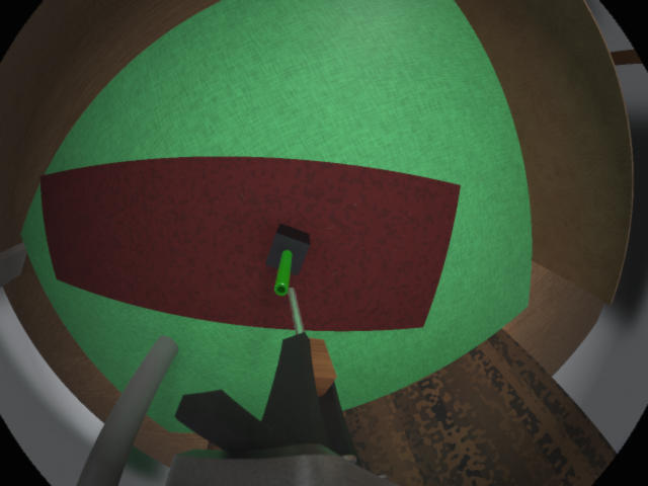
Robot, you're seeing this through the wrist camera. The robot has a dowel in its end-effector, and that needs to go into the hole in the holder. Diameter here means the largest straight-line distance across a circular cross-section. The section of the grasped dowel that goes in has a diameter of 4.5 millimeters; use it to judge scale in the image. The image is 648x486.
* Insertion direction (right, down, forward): [-0.08, -0.29, 0.95]
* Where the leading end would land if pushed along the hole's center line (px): (291, 286)
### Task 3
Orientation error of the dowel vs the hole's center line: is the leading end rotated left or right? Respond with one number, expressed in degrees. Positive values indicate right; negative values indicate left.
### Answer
-9
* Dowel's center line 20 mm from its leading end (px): (295, 309)
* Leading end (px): (291, 290)
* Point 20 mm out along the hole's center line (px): (278, 306)
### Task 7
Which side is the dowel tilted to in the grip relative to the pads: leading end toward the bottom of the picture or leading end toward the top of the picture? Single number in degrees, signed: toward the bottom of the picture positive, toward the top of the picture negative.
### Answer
-7
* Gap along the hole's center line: 4.2 mm
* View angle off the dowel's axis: 33 degrees
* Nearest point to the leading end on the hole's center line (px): (280, 293)
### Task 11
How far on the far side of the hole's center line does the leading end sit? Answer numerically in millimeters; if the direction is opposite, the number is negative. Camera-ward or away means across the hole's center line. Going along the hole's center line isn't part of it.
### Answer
-3.3
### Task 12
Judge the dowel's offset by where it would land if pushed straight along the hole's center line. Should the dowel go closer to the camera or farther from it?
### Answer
Farther
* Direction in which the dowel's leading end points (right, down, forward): [-0.22, -0.34, 0.91]
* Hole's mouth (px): (281, 289)
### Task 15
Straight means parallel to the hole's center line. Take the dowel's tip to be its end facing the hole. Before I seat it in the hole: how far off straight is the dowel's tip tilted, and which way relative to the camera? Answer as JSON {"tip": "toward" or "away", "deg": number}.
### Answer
{"tip": "toward", "deg": 2}
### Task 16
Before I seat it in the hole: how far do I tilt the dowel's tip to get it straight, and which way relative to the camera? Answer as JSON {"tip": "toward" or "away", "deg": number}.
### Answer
{"tip": "away", "deg": 2}
